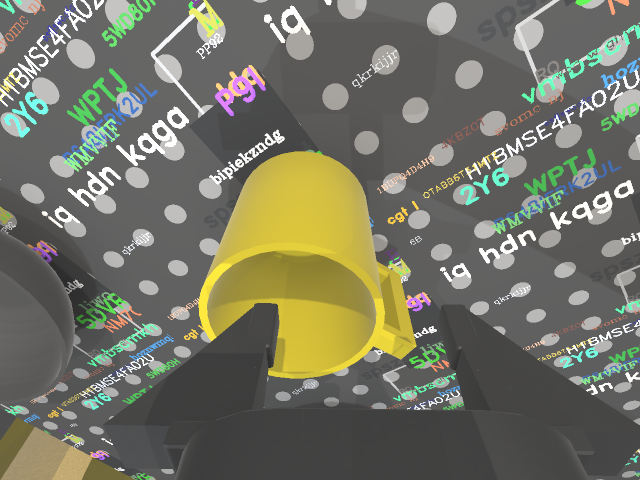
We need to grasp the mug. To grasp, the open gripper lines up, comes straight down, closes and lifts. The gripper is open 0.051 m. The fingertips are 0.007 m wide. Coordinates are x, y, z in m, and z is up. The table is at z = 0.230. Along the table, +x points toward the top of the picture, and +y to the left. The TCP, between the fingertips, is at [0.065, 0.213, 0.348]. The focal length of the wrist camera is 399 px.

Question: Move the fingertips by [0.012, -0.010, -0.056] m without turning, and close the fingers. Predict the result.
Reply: A finger hits the mug on the way in.

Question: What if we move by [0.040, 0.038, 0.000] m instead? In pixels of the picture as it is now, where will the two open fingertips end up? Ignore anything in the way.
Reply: [129, 200] and [321, 201]

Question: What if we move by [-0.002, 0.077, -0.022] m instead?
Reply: [79, 272] and [216, 273]
